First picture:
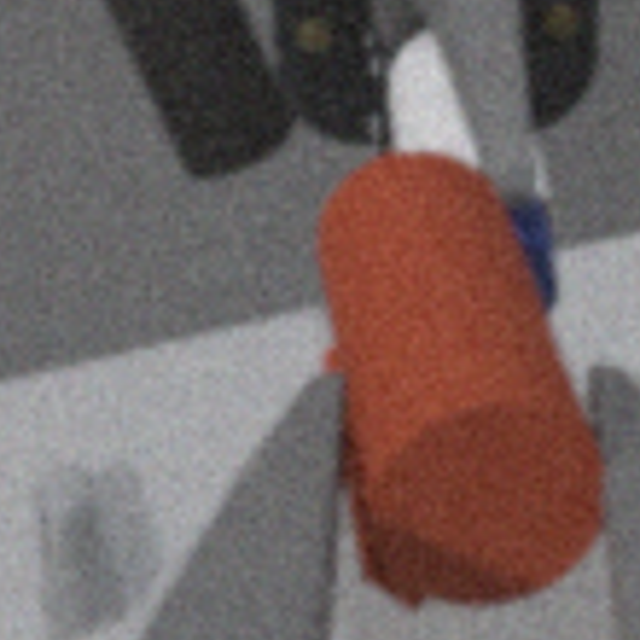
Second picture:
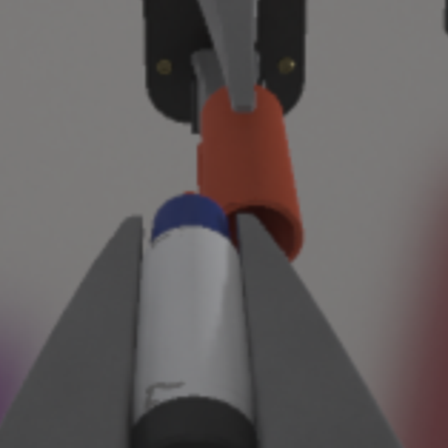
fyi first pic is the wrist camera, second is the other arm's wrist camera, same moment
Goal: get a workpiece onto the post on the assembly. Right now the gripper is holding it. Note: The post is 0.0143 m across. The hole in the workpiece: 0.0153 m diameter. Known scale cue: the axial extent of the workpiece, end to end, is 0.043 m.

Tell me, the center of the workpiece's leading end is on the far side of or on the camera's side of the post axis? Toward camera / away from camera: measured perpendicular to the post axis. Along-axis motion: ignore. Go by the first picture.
camera's side
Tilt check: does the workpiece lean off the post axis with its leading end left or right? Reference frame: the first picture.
left
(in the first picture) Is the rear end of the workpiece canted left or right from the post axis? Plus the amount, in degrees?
right, 4°
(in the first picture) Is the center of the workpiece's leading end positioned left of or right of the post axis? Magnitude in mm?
left, 7 mm
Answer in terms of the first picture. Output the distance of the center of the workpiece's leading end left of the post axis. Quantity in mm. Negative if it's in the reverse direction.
7
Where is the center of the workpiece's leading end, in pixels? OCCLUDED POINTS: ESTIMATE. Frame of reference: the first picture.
(412, 235)
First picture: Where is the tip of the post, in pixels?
(504, 333)
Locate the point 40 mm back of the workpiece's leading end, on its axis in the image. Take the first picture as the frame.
(483, 481)
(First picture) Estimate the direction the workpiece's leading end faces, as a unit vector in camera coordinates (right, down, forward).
[-0.15, -0.39, 0.91]
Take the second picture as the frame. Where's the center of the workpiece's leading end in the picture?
(254, 239)
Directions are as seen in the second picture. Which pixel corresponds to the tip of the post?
(189, 201)
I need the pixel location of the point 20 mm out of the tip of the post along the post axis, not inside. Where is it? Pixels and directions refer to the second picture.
(188, 148)
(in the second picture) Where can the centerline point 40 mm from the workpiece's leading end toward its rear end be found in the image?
(242, 126)
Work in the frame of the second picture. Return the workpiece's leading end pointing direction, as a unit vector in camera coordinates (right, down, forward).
[-0.01, 0.45, -0.90]
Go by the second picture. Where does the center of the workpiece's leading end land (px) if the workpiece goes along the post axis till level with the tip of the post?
(254, 241)
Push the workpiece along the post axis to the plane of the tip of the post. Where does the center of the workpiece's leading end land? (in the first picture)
(411, 231)
